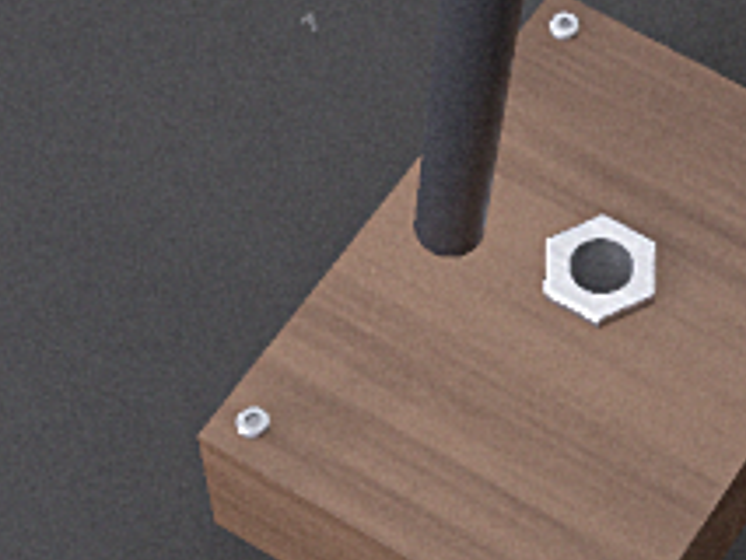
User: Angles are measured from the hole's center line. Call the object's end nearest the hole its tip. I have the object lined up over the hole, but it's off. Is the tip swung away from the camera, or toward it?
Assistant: Away from the camera.
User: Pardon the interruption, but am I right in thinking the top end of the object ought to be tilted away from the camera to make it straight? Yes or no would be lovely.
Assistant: Yes
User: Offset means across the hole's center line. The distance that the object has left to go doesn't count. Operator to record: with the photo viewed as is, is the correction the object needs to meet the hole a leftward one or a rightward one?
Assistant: Rightward
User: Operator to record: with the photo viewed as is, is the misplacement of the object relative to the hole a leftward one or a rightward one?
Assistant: Leftward
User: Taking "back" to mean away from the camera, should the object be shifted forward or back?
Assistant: back
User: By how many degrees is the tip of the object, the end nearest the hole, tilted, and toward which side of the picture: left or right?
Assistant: 5° to the left
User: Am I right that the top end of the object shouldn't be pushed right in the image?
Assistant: Yes
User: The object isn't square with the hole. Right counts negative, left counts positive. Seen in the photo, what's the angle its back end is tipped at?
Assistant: -5°
